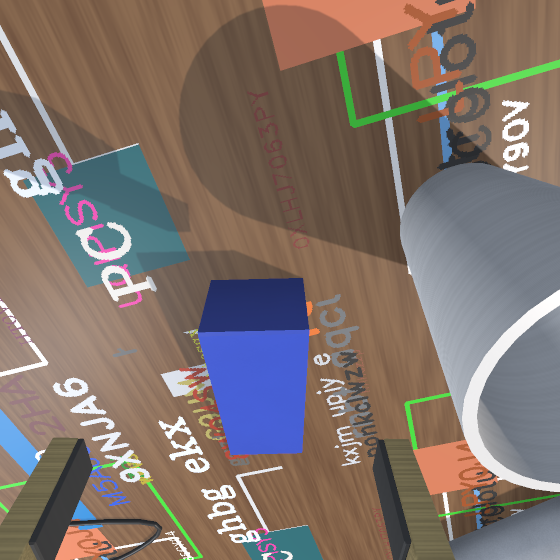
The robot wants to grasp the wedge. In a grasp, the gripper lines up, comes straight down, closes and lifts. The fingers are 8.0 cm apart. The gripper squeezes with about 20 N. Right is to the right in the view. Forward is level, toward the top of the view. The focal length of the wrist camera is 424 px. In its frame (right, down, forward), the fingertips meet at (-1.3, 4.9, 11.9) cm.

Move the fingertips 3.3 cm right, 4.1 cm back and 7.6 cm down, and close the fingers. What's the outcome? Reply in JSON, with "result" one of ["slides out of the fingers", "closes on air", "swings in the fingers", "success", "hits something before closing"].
{"result": "hits something before closing"}

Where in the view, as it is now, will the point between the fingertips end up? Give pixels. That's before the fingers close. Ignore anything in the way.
(319, 374)

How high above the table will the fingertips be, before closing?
1.7 cm

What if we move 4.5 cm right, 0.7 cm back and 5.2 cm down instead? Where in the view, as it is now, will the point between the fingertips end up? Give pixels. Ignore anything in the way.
(357, 351)

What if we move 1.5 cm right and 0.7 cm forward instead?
(286, 434)

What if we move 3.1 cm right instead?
(343, 452)

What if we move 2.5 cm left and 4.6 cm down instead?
(175, 349)

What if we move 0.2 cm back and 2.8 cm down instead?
(240, 387)

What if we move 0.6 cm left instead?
(212, 453)

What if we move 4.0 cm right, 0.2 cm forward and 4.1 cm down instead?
(352, 351)

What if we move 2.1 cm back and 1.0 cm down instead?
(239, 469)
